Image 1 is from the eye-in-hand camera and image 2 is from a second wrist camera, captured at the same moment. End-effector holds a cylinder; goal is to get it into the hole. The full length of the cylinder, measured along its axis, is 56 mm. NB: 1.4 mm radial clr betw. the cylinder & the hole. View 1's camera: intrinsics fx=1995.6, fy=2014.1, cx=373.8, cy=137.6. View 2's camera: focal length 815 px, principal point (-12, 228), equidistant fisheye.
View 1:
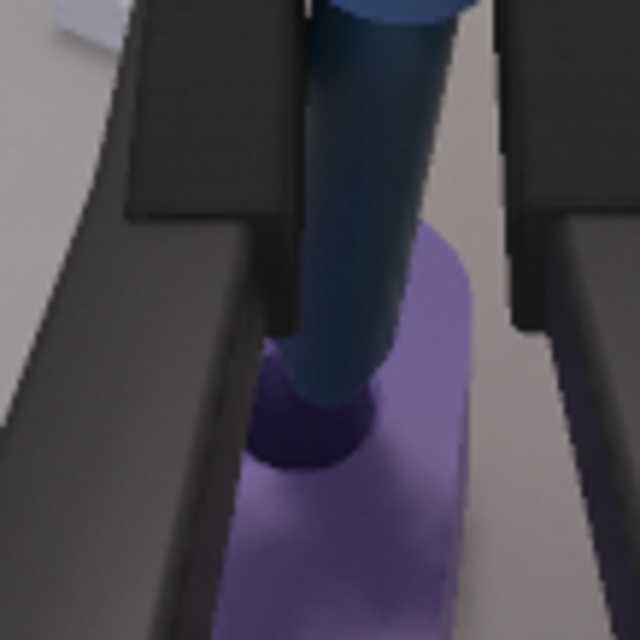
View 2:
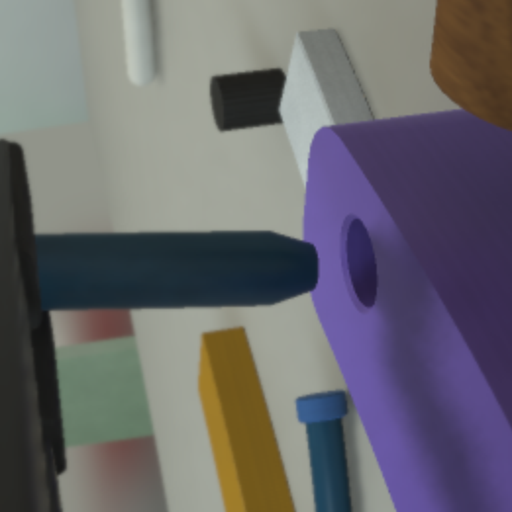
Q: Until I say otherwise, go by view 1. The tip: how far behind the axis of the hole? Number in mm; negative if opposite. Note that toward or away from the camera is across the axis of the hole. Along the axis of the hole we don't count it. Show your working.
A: View 1: tip at (326, 373), hole at (301, 403)
View 2: tip at (310, 267), hole at (357, 264)
Let g be the gap along the axis, d the offset away from view 1's camera, and s the offset to the right in view 1
s ≈ 2.4 mm
In view 1 it looks 2.4 mm out along the axis: 0.54 g + 0.84 d - 0.01 s = 2.4
In view 2 it looks 6.7 mm out along the axis: 0.94 g + 0.29 d - 0.19 s = 6.7
Solving: g = 8.4 mm, d = -2.5 mm
So: -2.5
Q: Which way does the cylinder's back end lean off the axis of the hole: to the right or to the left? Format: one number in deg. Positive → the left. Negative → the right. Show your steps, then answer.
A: Tip at (326, 373)
30 mm back along its center line: (364, 143)
If it were straight, that would be at (310, 151)
The difference has a component of 54.1 px to the right
At about 13.21 px/mm, that's 54.1 / 13.21 = 4.1 mm
Its back end leans asin(4.1 / 30) = 8° that way, so its tip points to the left
So: -8
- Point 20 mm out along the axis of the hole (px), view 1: (289, 272)
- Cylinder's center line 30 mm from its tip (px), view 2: (101, 271)
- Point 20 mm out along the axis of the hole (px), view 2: (229, 285)
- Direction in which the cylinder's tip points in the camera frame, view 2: [1.00, -0.01, -0.05]
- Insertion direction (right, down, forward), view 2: [0.99, -0.14, -0.09]
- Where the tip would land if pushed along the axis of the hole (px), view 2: (365, 258)
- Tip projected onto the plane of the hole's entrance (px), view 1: (330, 425)
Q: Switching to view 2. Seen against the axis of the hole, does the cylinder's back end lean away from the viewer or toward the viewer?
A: Toward
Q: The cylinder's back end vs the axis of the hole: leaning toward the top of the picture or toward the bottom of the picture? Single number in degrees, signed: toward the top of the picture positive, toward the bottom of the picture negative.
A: +7
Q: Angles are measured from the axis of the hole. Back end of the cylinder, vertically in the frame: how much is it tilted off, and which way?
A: 7°, up
